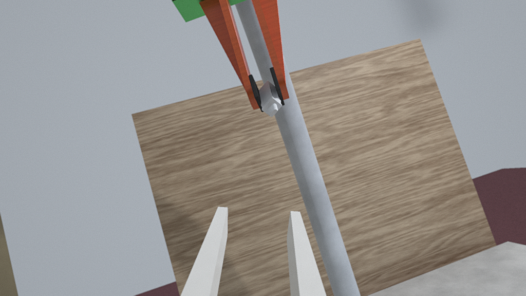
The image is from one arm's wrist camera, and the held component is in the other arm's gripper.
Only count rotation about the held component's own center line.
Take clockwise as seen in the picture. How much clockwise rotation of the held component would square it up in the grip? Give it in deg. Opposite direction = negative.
31

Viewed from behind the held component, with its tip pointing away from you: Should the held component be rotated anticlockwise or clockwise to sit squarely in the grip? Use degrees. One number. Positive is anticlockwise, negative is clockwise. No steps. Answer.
31

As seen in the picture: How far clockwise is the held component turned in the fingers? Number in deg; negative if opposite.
-31

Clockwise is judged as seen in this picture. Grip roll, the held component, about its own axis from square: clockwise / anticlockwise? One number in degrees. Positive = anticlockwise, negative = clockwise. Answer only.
31
